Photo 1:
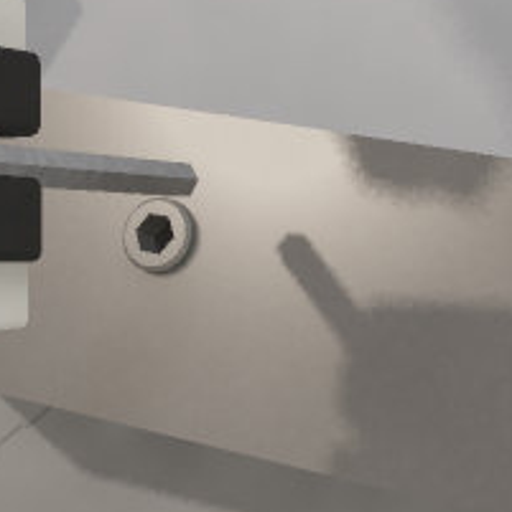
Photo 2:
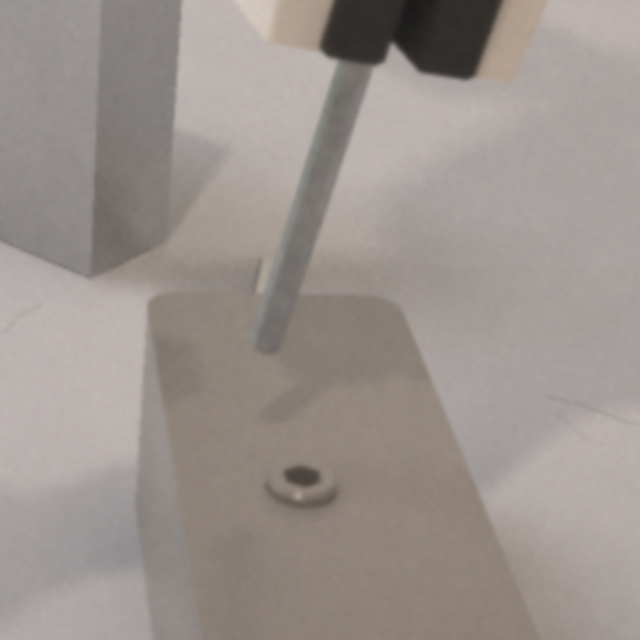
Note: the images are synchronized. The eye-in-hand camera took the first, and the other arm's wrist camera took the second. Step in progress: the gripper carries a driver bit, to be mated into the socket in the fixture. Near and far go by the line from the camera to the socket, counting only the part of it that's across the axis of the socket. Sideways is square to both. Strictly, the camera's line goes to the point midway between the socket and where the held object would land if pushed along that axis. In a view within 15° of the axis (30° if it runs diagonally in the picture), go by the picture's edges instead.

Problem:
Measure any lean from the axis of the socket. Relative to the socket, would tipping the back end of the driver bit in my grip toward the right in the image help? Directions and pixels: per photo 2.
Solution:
No
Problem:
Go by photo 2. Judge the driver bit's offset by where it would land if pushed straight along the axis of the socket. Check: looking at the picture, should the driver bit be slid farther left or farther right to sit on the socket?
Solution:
Farther right
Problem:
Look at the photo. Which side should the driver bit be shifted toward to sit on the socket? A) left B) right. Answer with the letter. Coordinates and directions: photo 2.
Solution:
B
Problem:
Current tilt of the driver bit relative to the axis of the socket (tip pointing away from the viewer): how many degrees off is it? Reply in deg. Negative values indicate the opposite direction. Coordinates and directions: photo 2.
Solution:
-1
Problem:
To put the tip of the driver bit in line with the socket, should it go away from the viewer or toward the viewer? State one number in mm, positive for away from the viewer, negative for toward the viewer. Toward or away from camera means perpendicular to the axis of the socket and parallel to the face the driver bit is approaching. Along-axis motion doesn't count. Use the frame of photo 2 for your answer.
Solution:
-6.1
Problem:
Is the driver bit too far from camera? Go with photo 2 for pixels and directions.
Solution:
Yes
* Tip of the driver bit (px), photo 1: (183, 180)
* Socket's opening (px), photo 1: (154, 233)
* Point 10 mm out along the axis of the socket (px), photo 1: (100, 209)
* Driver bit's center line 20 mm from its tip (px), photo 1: (48, 168)
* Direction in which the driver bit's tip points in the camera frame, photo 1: [0.52, 0.01, 0.85]
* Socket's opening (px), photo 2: (302, 476)
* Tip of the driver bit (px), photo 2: (263, 347)
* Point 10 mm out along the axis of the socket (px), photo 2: (314, 383)
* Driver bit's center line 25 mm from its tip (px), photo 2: (344, 99)
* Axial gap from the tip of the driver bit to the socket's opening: 9.8 mm
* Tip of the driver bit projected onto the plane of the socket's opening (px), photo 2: (254, 437)
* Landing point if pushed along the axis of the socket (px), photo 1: (233, 205)
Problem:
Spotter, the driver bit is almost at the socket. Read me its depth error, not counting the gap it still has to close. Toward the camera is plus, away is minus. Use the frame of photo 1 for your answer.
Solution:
+5.9 mm
